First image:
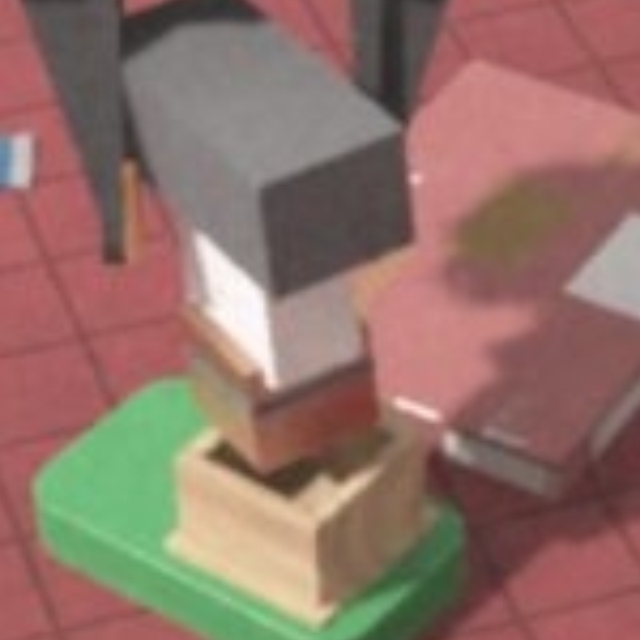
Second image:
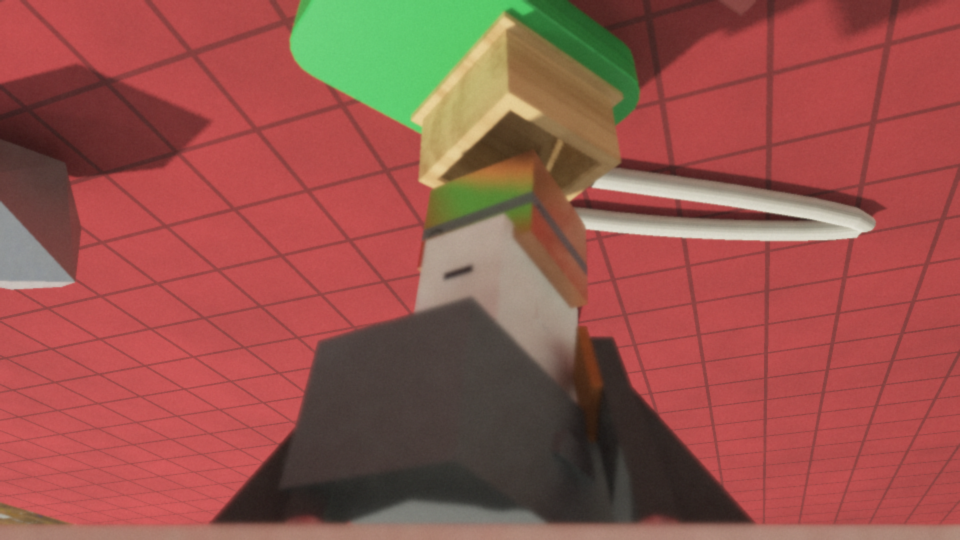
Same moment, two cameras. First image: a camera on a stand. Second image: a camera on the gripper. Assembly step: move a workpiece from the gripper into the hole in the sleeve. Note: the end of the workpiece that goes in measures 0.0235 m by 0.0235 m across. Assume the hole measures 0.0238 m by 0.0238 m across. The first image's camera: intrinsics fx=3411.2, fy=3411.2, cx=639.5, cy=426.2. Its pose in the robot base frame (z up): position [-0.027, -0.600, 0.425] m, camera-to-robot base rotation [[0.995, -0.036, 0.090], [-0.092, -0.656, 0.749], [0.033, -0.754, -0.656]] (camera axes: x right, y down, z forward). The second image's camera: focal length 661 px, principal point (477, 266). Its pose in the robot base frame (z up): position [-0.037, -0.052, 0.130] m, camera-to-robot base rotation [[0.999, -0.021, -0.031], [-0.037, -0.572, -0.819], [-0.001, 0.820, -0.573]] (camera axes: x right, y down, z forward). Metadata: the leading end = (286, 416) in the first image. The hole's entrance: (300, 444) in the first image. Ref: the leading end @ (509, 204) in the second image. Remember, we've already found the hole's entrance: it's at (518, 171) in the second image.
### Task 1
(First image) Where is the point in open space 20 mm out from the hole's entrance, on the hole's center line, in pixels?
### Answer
(296, 355)
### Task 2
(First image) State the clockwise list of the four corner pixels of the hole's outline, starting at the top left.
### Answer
(202, 454), (289, 382), (396, 435), (311, 509)
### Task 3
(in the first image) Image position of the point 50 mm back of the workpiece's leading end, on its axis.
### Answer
(252, 172)
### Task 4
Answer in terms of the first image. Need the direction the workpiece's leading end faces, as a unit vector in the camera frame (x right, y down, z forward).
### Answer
[0.05, 0.79, 0.62]
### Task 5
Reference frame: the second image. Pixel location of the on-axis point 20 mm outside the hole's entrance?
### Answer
(521, 247)
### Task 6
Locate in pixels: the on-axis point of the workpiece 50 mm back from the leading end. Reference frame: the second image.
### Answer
(494, 430)
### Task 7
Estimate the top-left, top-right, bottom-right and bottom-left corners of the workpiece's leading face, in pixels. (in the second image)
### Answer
(435, 187), (532, 149), (581, 220), (490, 250)
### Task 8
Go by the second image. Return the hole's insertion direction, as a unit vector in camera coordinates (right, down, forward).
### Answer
[0.00, -0.82, 0.57]
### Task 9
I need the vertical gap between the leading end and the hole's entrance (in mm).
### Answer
8 mm
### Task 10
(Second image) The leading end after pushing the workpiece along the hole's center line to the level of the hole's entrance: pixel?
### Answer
(508, 176)
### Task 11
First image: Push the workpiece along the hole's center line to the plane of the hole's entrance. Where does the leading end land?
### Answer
(288, 450)
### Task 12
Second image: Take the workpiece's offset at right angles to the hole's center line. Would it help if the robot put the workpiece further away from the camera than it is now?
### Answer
No
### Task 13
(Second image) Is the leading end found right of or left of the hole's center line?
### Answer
Left
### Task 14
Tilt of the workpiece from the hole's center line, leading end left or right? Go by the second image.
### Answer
Right
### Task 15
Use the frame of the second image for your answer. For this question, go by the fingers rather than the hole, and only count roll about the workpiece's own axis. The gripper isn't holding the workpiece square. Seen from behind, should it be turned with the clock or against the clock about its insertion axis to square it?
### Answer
It should be turned with the clock.
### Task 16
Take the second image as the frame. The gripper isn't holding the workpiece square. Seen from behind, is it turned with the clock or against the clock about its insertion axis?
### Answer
It's turned against the clock.
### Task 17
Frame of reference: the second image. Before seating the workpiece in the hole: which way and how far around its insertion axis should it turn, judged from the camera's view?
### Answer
counterclockwise 21°
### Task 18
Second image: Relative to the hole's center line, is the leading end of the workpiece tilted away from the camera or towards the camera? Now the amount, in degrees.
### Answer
Away, 4°
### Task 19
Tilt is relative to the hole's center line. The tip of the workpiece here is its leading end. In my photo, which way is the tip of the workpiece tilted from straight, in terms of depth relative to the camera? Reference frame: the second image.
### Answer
Away from the camera
